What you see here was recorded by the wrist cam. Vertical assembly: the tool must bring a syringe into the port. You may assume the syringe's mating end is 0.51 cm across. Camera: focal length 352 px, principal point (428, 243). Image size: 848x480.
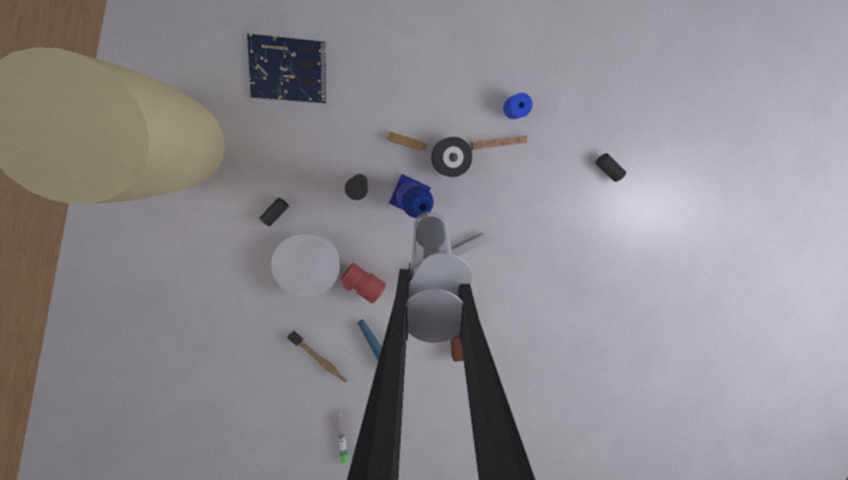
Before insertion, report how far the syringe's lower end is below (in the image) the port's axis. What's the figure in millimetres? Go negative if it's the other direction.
-0.8
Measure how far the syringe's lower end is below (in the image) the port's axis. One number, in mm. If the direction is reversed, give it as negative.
-0.8
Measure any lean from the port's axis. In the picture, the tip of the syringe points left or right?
right
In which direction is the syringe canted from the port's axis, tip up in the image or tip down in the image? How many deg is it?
Up, 13°
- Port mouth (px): (423, 207)
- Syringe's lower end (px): (429, 213)
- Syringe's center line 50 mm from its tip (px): (431, 246)
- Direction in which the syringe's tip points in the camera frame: [-0.01, -0.44, 0.90]
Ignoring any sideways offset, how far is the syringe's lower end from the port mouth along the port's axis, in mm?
Unclear from nearly end-on: probably 39 to 69 mm. A look from the side would settle it.
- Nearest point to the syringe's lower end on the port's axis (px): (432, 214)
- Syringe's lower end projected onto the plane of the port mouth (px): (421, 206)
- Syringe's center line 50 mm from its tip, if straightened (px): (444, 227)
